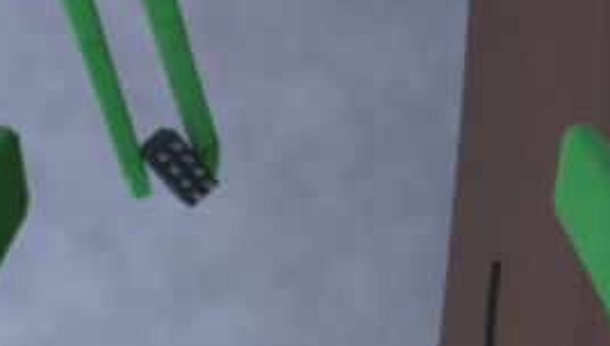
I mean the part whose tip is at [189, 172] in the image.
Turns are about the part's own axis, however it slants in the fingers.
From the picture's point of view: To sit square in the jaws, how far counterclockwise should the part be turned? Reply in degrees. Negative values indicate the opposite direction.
-24
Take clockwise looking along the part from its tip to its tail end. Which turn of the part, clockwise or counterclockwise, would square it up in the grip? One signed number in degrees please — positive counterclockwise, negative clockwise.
-24
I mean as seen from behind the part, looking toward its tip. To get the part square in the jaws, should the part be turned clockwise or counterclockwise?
counterclockwise
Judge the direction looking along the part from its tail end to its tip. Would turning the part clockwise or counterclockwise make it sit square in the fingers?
counterclockwise
